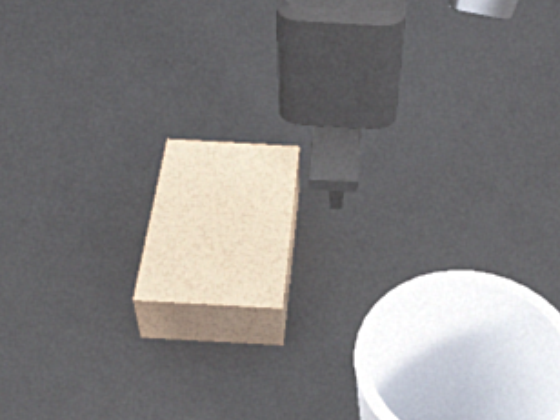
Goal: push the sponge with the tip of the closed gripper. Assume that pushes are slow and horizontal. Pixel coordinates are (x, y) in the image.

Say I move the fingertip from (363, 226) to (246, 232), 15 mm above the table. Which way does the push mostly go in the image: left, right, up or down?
left

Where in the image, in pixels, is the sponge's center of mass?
(223, 238)

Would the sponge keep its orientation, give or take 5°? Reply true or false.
true
